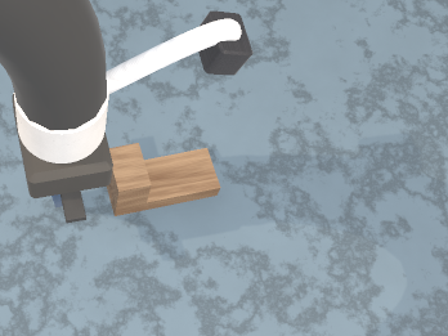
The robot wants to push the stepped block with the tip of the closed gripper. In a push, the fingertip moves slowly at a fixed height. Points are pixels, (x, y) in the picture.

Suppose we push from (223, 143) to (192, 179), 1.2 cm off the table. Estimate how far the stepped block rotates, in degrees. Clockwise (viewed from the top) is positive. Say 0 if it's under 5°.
12
